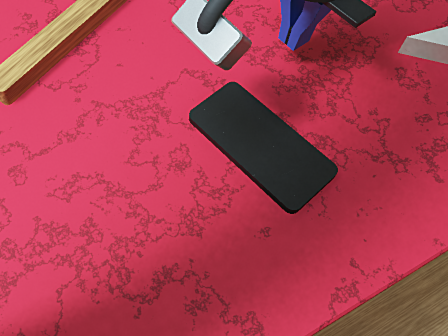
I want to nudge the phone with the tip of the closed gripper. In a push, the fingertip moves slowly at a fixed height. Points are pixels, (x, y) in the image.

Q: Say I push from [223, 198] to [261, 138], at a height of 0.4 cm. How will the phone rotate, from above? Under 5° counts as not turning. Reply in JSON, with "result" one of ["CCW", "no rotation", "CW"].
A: {"result": "no rotation"}
